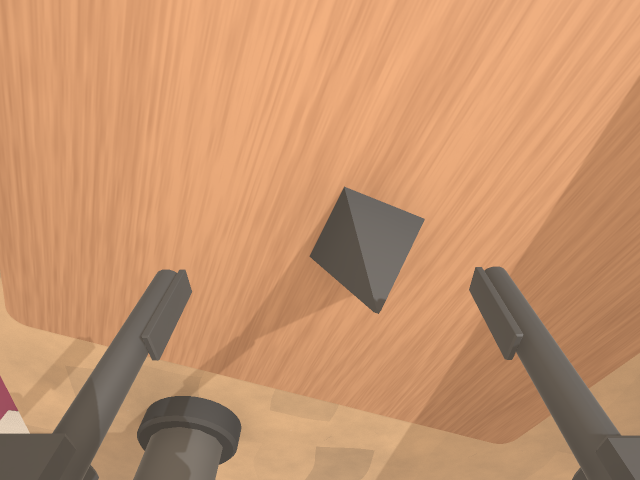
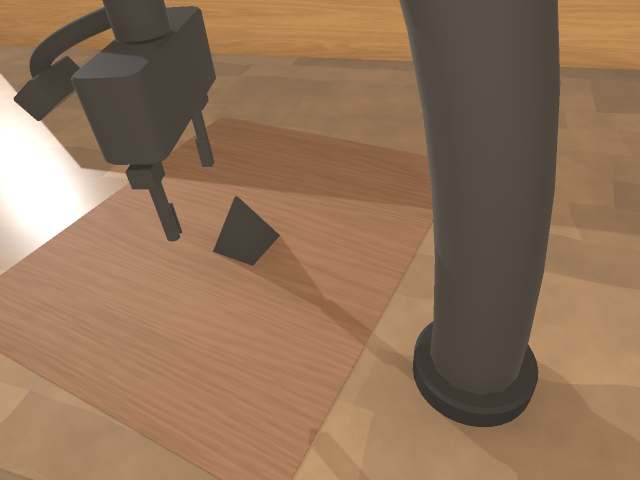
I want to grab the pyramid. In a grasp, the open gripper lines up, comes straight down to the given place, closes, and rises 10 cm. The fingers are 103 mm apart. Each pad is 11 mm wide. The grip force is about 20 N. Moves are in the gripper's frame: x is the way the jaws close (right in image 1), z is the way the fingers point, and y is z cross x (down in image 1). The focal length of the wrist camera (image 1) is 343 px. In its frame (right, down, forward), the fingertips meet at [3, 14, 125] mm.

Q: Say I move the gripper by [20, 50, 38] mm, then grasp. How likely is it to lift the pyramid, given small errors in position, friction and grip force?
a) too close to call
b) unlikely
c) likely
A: b

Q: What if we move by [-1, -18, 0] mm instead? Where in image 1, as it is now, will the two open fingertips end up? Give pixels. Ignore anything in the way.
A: [173, 238] and [480, 235]

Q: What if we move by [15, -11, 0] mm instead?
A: [224, 254] and [523, 251]

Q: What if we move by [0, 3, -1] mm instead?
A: [190, 288] and [470, 285]

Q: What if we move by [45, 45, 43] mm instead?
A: [316, 292] and [509, 291]

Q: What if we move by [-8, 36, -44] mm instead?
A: [145, 458] and [471, 460]

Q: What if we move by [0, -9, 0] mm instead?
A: [183, 260] and [477, 258]

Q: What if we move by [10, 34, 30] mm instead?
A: [245, 294] and [455, 292]

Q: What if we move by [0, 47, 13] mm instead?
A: [221, 339] and [439, 338]
